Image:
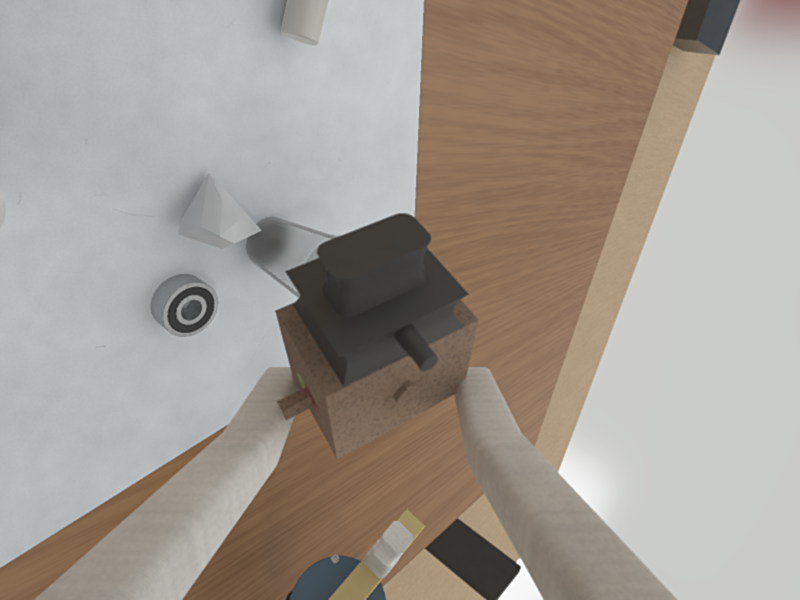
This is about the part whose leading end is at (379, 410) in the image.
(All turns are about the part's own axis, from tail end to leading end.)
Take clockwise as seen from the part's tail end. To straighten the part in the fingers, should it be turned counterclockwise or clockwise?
Clockwise
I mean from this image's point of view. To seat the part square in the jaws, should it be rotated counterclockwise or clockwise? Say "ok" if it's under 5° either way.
Clockwise
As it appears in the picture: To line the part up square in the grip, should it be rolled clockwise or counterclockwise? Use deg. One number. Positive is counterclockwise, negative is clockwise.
-31
